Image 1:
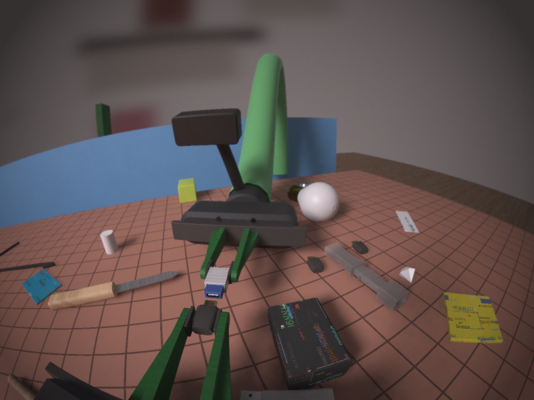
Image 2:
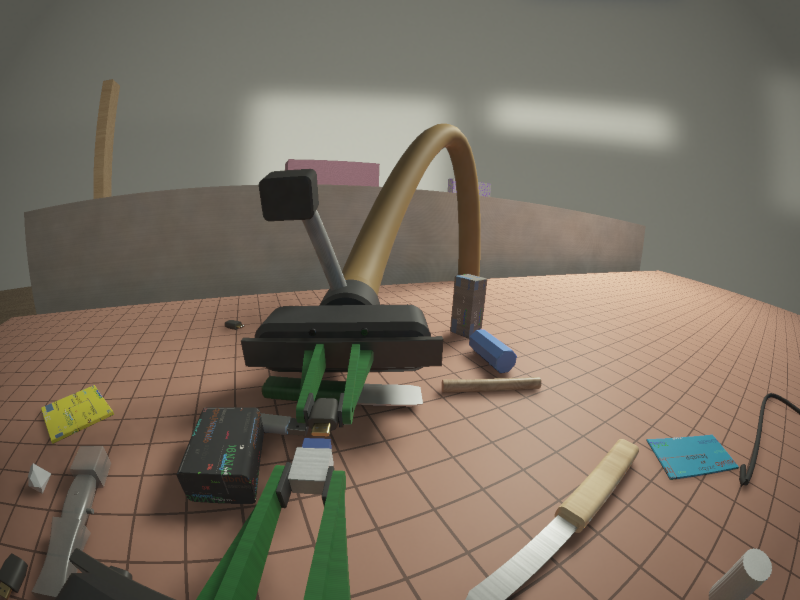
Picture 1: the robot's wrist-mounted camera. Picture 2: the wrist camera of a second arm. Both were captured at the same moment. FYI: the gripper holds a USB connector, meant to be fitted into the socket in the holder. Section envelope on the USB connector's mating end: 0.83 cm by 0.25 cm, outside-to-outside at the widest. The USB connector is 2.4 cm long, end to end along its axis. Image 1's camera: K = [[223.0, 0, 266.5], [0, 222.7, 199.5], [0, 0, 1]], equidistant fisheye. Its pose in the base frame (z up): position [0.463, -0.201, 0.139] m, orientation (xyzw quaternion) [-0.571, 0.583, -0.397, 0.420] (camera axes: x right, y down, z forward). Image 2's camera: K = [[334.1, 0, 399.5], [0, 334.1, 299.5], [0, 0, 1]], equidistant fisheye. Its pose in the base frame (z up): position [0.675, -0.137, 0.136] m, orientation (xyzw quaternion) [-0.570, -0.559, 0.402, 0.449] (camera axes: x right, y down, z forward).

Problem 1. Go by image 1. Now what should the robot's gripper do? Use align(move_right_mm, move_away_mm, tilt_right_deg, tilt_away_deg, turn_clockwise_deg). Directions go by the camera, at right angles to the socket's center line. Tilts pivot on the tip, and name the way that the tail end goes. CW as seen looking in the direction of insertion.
align(0.0, 0.0, 0, 0, 0)
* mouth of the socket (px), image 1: [212, 295]
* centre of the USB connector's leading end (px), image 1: [211, 301]
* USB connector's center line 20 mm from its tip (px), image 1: [204, 325]
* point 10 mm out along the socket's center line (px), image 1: [209, 306]
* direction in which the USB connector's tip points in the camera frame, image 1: [0.01, -0.31, 0.95]
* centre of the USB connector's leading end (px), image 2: [320, 434]
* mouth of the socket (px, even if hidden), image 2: [318, 442]
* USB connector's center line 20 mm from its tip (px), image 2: [326, 408]
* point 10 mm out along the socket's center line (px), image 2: [321, 428]
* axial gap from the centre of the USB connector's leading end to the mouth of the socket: 0.0056 m
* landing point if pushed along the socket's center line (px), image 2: [318, 442]
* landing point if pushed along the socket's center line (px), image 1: [212, 295]
